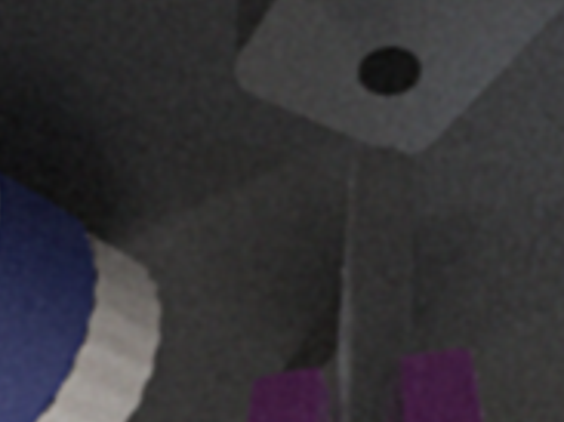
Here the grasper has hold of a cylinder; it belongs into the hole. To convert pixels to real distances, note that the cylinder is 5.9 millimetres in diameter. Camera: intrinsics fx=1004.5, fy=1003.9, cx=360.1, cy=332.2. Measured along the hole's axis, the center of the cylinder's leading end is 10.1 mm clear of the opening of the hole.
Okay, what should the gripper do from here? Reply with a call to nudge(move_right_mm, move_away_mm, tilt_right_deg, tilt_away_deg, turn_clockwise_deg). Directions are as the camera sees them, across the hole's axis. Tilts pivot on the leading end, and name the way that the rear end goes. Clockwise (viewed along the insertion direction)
nudge(1.3, -2.1, 5, -3, 0)
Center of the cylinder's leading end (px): [383, 163]
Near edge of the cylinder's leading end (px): [381, 145]
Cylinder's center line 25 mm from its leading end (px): [371, 400]
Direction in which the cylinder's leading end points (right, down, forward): [0.05, -0.86, 0.51]
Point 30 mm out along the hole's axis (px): [410, 325]
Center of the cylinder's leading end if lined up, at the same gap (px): [395, 147]
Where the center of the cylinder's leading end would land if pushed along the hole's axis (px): [378, 88]
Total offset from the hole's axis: 2.4 mm
